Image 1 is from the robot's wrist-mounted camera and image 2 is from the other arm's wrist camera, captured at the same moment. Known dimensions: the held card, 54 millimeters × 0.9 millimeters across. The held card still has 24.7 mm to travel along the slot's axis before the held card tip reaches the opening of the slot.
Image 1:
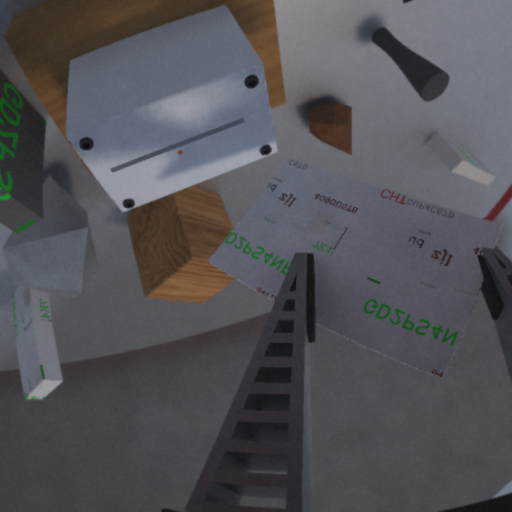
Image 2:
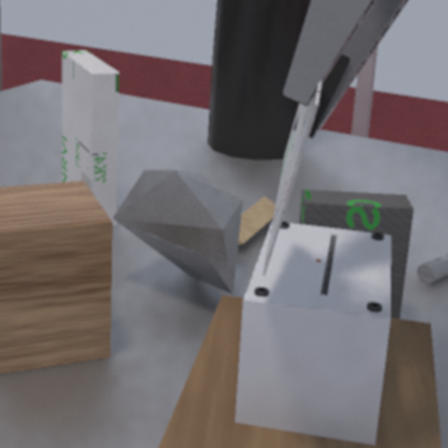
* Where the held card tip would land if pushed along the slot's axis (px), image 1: (231,160)
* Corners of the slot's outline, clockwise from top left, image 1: (109,168), (244,117), (245,121), (112,172)
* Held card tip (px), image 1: (251,206)
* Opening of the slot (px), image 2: (329,262)
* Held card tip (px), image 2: (275,211)
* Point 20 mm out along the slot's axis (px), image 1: (189,185)
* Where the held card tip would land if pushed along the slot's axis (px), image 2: (270,275)
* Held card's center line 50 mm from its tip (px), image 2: (302,119)
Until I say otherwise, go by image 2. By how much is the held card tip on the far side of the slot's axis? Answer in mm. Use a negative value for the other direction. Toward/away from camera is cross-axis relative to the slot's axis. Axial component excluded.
-16.6
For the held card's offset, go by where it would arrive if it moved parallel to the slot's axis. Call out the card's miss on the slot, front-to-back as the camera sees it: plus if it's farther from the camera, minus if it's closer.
-16.6 mm
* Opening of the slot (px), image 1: (176,145)
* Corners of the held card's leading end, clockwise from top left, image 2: (284,156), (286,157), (265,273), (262,272)
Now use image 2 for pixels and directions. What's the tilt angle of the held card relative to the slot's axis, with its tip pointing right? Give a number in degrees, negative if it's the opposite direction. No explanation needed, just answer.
-8
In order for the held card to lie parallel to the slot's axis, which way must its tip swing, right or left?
Right
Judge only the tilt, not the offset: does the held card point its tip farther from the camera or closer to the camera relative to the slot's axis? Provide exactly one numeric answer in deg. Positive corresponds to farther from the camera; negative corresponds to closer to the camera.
33
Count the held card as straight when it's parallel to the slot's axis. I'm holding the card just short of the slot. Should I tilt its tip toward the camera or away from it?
Toward the camera.
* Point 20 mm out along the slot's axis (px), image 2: (334,213)
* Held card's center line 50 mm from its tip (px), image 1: (371,258)
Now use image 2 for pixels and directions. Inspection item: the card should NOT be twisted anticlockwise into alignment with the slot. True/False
True
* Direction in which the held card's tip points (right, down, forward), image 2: [-0.11, 0.62, 0.78]
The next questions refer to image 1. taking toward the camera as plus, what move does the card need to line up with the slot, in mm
+19.6 mm
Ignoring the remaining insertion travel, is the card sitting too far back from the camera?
Yes.
